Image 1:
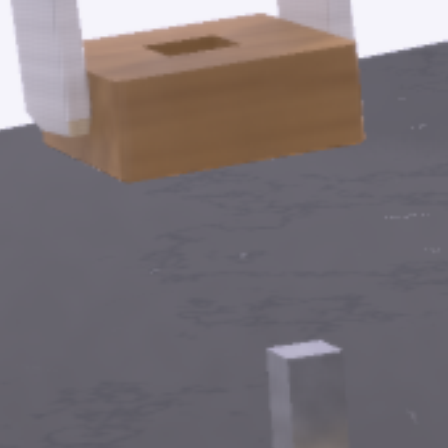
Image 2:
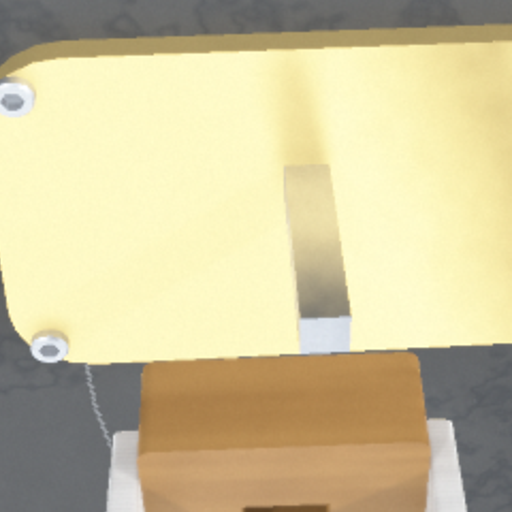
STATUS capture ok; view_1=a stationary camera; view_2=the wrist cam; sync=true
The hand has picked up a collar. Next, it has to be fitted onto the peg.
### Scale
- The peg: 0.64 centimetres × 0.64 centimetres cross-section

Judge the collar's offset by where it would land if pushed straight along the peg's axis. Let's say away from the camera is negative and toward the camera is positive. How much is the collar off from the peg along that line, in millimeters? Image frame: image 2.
+10.1 mm

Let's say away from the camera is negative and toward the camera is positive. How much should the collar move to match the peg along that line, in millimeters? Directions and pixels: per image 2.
-10.1 mm

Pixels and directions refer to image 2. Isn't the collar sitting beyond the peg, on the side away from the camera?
No

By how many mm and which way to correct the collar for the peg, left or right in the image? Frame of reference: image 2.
6.0 mm right

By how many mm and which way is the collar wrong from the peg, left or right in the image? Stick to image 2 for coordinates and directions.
6.0 mm left

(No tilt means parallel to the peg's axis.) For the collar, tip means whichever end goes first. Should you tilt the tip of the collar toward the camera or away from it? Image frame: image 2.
away

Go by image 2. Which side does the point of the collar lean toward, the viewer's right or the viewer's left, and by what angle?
The viewer's right, 2.2°
